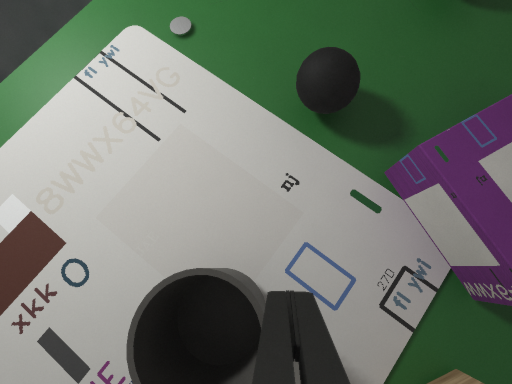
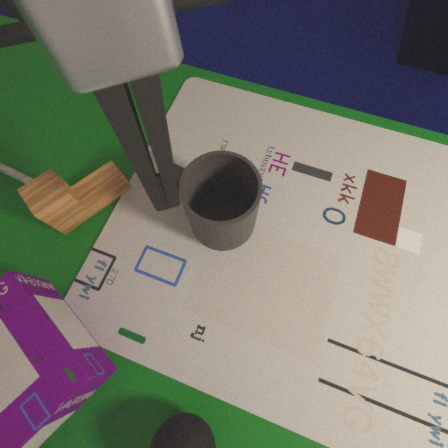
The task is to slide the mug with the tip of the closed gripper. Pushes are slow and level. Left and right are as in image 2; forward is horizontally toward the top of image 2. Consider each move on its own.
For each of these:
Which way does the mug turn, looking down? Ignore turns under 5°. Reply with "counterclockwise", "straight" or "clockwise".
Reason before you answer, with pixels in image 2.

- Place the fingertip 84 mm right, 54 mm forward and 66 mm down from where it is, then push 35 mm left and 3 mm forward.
Center of mass: (216, 204)
Path: (272, 182) to (236, 180)
Looking along the push, its line passes 19 mm right of the center of mass.
Pushing on the right turns it counterclockwise.
Answer: counterclockwise

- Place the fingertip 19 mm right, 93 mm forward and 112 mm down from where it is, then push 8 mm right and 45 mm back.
Center of mass: (216, 204)
Path: (209, 173) to (215, 208)
Looking along the push, its line passes 1 mm right of the center of mass.
That leaves almost no lever to turn it.
Answer: straight
